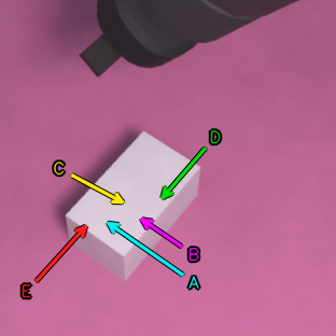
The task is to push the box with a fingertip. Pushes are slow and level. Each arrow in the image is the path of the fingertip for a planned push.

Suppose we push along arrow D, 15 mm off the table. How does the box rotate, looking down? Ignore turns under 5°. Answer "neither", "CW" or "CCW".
CW
